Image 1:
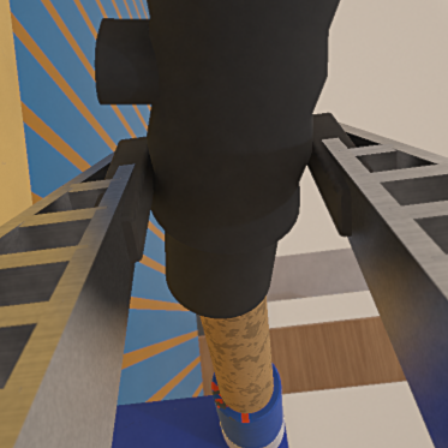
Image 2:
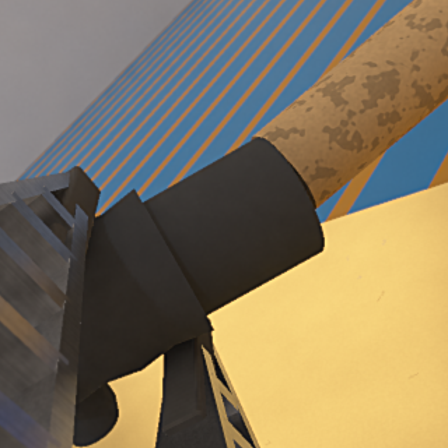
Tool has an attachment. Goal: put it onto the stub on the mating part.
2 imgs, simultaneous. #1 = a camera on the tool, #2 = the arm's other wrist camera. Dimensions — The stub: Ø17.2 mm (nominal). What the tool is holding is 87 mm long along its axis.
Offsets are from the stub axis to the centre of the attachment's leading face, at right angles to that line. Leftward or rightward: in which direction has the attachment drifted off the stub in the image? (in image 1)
Leftward
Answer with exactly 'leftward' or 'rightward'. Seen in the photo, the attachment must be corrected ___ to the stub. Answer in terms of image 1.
rightward
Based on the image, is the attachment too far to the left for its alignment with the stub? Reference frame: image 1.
Yes
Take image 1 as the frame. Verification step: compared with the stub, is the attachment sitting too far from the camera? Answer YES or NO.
NO
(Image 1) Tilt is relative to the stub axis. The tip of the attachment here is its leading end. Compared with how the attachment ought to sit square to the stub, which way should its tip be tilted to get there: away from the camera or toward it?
Away from the camera
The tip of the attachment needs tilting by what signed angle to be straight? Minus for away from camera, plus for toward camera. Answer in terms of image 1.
-4.6°
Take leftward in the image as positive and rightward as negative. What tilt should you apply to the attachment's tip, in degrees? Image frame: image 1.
-9.8°
